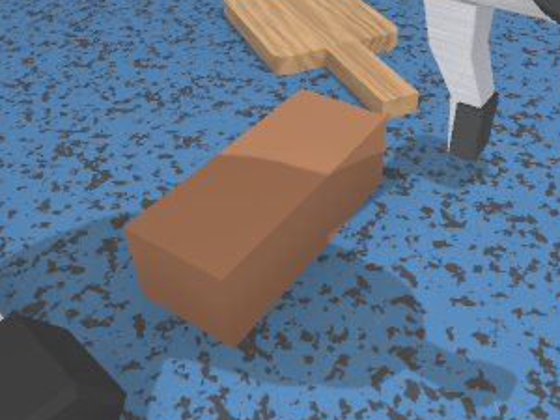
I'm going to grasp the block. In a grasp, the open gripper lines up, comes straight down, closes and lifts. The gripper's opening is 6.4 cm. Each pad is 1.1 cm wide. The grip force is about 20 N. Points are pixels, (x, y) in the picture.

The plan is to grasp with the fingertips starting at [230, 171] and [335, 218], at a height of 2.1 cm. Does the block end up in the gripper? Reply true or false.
true
